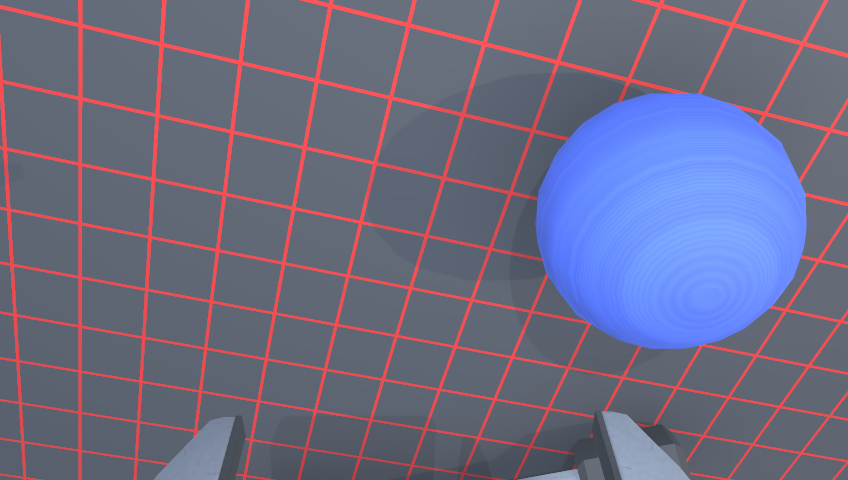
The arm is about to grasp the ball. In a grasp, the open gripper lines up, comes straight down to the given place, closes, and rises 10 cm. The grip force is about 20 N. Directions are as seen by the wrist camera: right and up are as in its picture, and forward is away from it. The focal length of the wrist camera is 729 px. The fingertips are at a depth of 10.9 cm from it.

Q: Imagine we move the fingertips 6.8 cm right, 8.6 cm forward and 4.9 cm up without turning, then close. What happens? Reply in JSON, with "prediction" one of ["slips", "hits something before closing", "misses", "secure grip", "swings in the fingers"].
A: {"prediction": "hits something before closing"}
